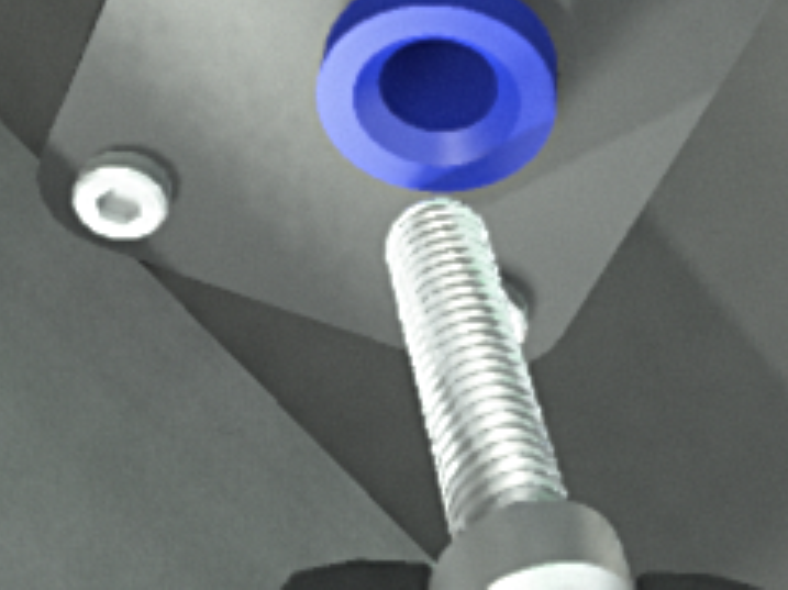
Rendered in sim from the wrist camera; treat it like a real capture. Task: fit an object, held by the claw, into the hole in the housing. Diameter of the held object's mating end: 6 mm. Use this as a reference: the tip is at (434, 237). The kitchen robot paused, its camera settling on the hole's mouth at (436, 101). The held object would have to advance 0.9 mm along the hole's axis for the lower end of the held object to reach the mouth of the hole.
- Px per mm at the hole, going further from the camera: 13.5
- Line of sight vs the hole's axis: 42°

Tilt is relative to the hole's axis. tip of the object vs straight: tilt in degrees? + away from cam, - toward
+8°

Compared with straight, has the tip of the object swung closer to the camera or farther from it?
farther

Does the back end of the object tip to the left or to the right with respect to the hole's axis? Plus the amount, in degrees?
Right, 14°

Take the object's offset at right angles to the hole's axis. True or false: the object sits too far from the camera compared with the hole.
True

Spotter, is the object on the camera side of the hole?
No
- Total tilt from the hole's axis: 16°
